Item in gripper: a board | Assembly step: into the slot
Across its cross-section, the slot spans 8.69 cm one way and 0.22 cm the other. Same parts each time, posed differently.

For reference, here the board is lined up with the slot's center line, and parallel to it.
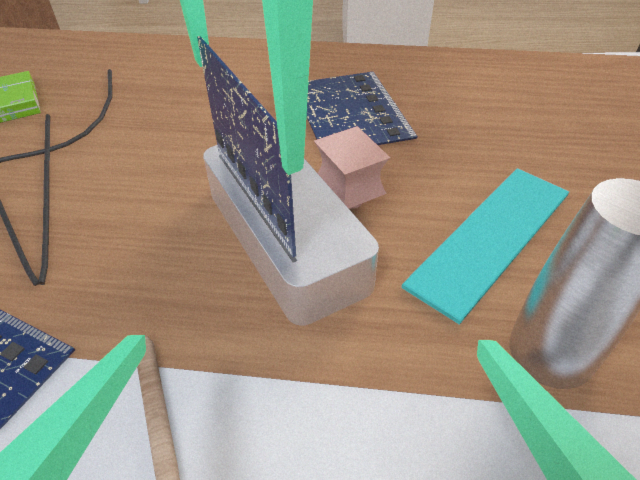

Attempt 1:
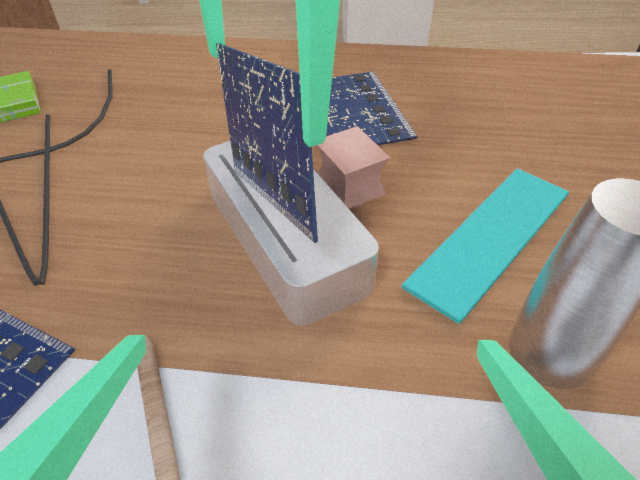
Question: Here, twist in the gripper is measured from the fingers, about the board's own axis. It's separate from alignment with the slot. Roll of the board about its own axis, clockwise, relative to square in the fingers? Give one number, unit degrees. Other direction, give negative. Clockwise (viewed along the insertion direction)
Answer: 0
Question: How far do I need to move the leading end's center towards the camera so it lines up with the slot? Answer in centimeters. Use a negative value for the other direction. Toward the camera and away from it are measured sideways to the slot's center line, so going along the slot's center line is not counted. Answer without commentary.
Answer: -1.47
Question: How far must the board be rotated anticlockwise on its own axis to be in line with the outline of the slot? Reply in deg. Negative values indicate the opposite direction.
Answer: 0
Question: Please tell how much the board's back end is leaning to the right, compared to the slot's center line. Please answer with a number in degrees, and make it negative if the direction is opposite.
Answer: 0
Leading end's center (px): [270, 202]

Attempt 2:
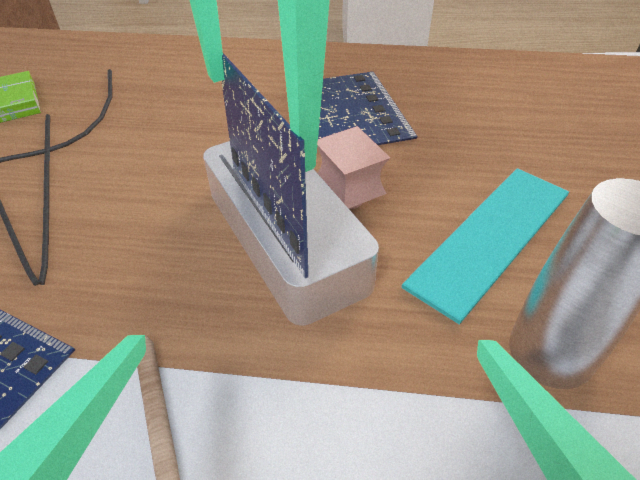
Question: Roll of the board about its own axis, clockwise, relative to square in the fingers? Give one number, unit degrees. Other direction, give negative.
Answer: 6
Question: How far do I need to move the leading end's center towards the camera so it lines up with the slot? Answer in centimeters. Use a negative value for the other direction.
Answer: -1.61
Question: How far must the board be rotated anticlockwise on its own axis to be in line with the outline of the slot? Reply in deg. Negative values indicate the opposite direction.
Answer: 3
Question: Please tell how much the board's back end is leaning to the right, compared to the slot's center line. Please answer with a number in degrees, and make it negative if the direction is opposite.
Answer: 1
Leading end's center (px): [266, 218]

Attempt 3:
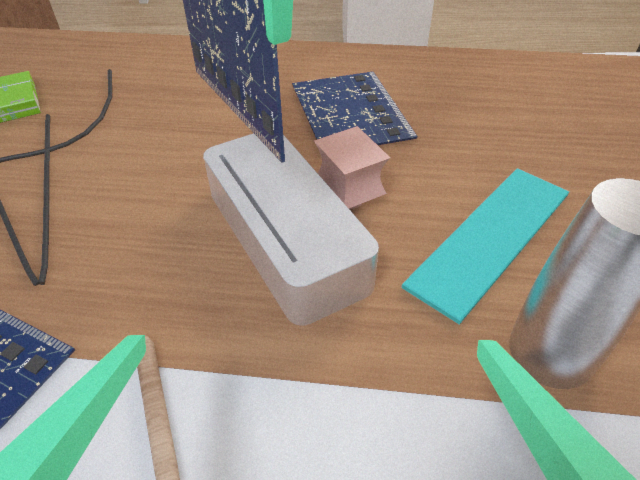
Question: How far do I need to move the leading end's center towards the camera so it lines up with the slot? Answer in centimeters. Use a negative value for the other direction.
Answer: 0.82
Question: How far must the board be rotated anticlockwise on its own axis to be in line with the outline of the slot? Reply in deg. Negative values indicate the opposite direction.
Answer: -2
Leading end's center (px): [235, 112]

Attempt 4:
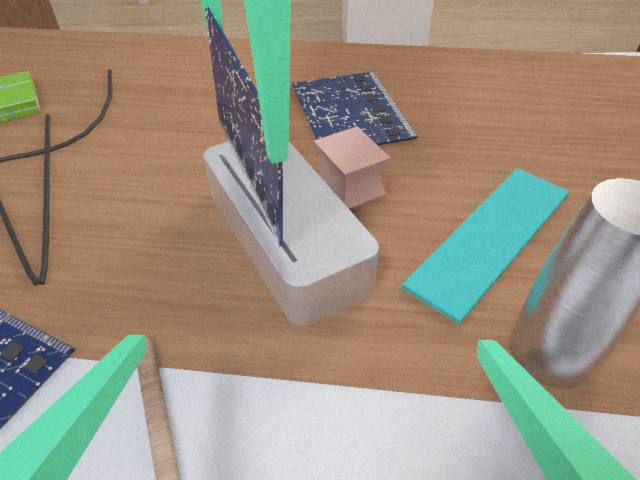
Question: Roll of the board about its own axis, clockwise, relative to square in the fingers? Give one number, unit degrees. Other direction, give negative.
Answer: -3
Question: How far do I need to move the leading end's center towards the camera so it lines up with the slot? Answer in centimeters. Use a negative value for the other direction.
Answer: 0.52
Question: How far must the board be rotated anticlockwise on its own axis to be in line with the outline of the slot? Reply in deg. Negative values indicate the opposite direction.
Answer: 5
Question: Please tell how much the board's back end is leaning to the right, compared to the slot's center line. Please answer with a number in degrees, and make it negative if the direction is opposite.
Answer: 3
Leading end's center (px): [248, 178]

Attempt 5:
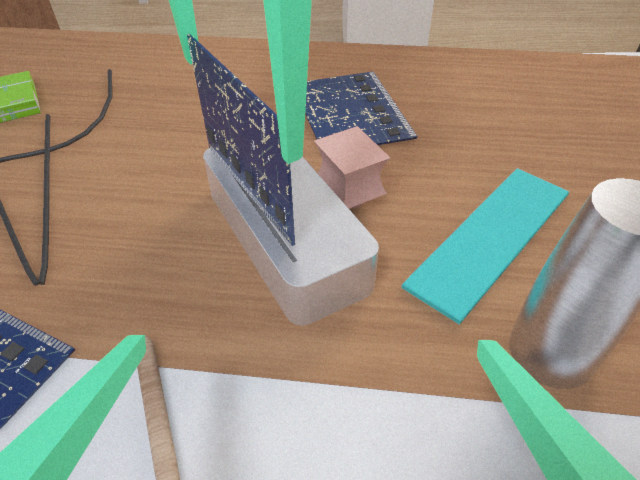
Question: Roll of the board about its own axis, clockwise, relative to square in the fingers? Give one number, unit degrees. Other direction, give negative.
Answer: 0
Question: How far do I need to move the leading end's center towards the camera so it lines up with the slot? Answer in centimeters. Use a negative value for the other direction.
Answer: 0.67
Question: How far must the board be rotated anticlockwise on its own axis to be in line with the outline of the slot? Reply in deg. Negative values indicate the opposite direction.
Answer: -4
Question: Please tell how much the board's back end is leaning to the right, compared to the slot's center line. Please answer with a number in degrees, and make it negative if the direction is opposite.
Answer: 0
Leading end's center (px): [248, 191]

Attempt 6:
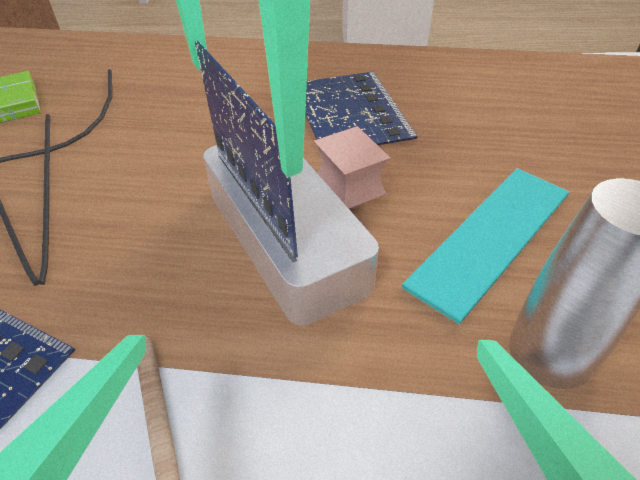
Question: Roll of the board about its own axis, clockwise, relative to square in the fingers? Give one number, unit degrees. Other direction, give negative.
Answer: 0
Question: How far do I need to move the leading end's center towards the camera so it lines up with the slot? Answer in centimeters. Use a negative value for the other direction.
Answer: 0.01
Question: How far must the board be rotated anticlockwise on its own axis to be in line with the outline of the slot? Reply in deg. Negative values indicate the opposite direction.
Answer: -1
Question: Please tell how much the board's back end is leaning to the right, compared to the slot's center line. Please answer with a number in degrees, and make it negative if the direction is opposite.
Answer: -1
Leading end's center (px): [254, 200]

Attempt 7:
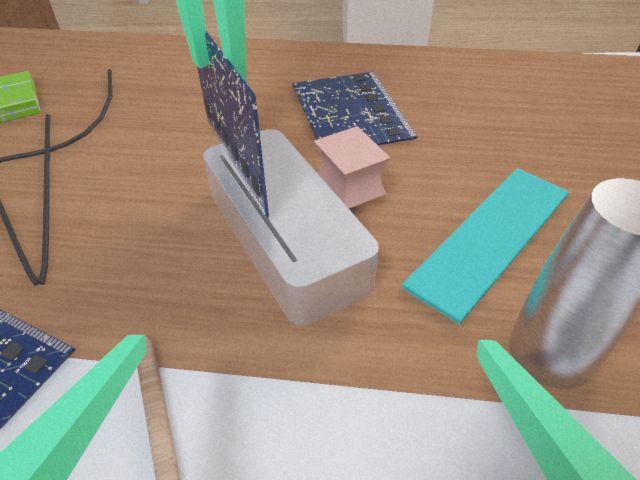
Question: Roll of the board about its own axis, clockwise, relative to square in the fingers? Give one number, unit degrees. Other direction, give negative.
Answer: 18
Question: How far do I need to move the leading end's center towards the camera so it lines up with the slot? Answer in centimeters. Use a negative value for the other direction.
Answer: 2.44
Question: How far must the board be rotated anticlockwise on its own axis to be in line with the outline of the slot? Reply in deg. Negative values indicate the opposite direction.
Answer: 3
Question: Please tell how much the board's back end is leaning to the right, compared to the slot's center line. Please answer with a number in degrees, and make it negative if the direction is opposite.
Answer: 0
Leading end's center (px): [235, 164]
